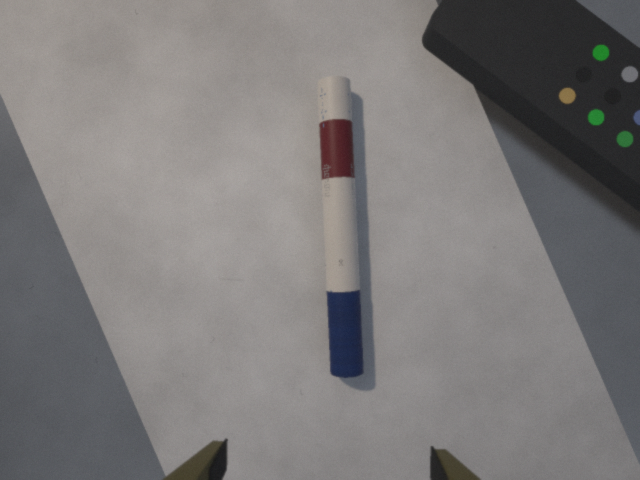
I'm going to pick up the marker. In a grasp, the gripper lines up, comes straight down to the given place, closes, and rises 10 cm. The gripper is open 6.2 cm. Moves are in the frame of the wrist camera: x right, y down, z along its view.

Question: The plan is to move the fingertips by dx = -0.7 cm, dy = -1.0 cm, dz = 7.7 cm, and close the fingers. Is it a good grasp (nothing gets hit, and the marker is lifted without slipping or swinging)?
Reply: Yes.

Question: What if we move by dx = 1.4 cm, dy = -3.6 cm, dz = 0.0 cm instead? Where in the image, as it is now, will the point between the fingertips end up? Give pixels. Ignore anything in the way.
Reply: (373, 339)
